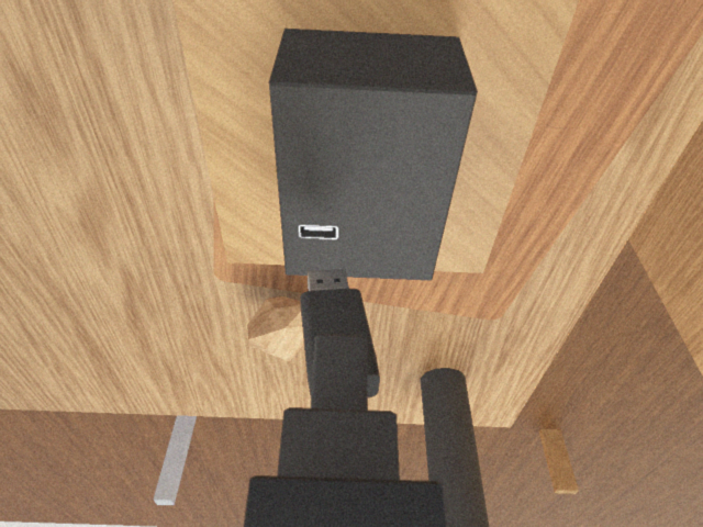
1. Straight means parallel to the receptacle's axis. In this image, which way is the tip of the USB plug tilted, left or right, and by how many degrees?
Left, 8.8 degrees
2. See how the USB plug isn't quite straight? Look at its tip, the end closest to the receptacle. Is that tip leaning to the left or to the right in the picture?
Left
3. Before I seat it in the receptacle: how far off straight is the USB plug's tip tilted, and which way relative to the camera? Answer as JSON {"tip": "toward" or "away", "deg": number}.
{"tip": "away", "deg": 7.6}
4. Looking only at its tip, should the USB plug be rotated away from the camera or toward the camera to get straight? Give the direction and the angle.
Toward the camera, 7.6°
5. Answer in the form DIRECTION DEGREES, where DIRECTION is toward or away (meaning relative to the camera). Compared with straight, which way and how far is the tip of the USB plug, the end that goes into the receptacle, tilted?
away 7.6
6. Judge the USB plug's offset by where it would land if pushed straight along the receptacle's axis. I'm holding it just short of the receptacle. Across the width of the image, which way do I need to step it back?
To the left.
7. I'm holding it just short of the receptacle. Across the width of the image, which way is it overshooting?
To the right.
